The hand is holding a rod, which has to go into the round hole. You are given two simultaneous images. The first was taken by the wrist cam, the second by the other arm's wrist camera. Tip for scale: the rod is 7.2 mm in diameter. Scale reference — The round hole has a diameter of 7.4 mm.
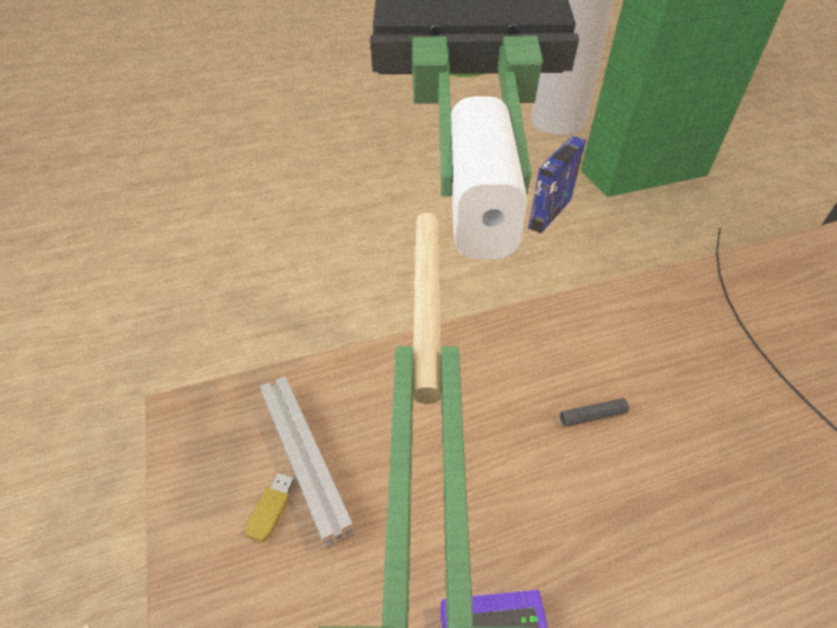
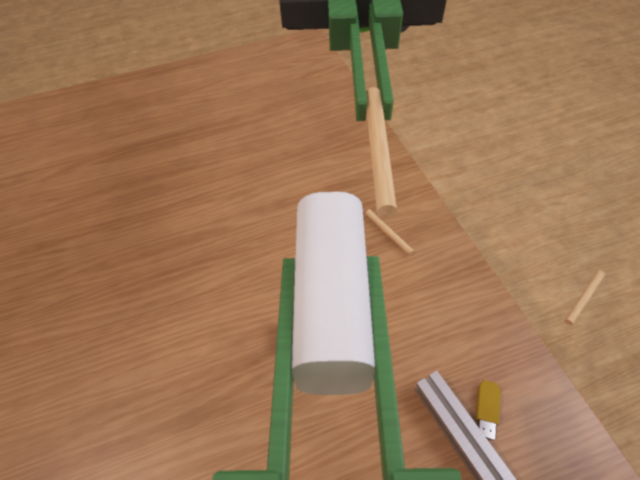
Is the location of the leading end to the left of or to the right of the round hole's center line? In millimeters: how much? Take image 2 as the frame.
Right, 21.7 mm
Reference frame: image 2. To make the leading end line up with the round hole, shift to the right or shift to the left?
Left
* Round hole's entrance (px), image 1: [493, 218]
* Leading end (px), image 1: [426, 221]
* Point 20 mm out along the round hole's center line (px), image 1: [498, 257]
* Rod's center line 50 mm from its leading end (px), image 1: [427, 336]
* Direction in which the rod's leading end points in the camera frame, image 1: [0.01, -0.73, 0.68]
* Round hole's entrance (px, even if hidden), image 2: [327, 216]
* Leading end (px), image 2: [386, 211]
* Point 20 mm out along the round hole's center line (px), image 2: [326, 176]
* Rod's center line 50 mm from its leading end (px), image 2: [376, 121]
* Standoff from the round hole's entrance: 1.8 mm
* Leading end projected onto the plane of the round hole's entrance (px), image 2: [387, 215]
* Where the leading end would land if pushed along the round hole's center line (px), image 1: [426, 218]
